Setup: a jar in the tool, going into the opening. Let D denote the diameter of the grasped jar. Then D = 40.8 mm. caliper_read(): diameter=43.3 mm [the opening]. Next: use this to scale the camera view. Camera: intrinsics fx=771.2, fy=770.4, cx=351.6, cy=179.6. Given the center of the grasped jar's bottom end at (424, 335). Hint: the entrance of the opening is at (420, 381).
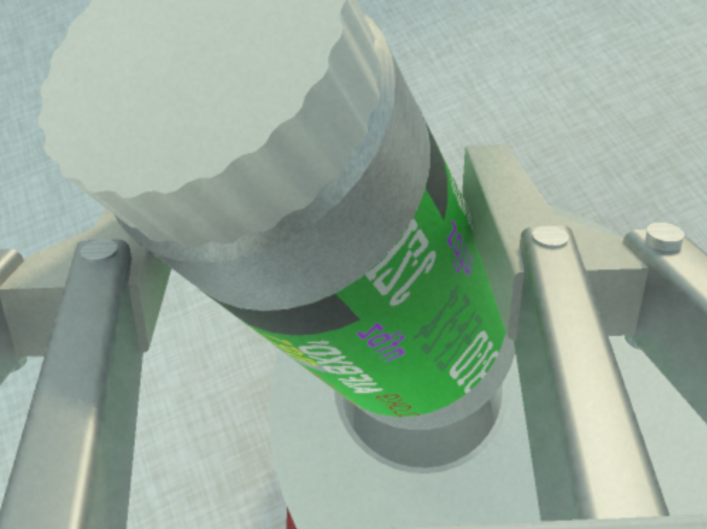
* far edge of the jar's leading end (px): (420, 257)
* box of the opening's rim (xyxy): [340, 305, 503, 465]
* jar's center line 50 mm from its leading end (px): (340, 234)
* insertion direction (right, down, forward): [0.09, 0.52, 0.85]
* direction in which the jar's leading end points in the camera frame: [0.35, 0.49, 0.80]
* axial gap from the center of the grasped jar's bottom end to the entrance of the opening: 44 mm
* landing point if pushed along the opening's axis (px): (426, 393)
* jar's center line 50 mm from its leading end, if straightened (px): (419, 226)
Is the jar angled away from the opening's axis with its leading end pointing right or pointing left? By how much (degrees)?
right, 15°
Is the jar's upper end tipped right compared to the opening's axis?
no
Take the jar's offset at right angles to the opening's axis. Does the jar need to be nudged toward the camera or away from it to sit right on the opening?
Away from it
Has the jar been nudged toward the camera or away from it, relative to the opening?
Toward it
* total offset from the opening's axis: 3 mm
